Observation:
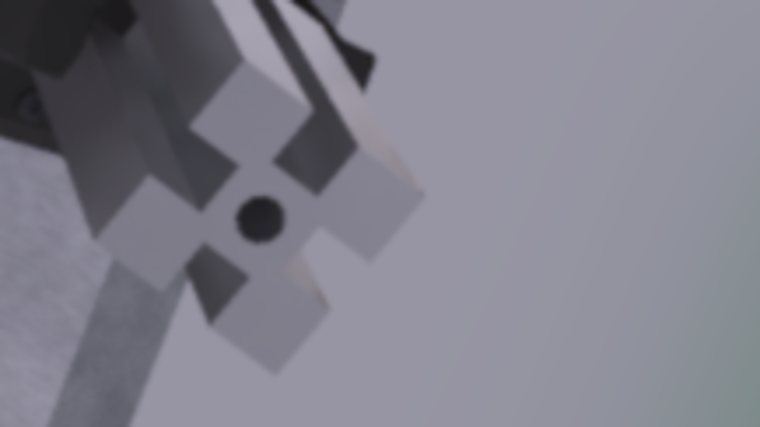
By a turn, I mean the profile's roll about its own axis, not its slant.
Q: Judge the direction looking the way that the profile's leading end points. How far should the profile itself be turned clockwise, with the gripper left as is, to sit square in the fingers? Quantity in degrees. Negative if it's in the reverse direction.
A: 16

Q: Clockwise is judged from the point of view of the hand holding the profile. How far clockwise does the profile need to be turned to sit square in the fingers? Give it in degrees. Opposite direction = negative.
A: 16

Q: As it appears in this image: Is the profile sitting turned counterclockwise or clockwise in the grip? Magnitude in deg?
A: clockwise, 16°

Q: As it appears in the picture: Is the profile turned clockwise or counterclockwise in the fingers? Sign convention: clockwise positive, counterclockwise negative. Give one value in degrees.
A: 16
